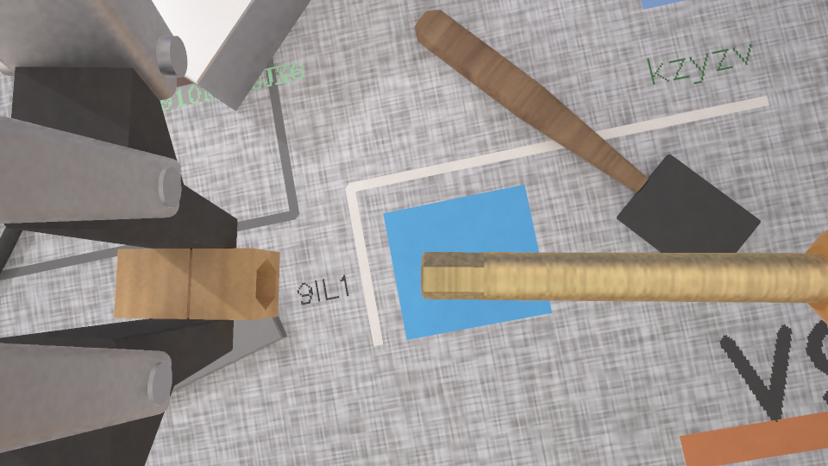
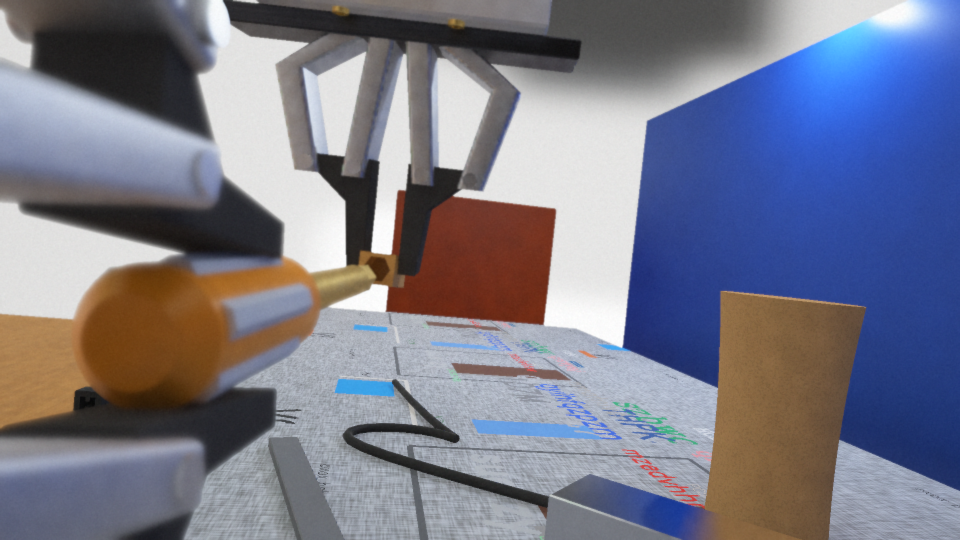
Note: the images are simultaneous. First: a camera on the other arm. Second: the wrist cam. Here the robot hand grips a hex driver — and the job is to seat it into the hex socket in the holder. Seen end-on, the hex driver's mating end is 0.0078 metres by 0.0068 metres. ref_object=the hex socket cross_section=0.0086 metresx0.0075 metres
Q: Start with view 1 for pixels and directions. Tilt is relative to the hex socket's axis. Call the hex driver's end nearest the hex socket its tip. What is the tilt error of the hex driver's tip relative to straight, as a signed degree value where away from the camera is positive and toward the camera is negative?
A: -5°

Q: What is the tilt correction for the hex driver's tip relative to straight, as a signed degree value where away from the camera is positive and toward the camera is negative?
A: +5°

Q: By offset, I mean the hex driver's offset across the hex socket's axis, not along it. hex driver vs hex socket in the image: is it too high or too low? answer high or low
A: high

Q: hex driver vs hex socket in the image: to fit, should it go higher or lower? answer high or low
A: low

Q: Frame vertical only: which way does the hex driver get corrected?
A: Toward the bottom

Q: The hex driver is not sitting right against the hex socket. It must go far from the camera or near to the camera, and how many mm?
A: Near to the camera, by 3.4 mm.
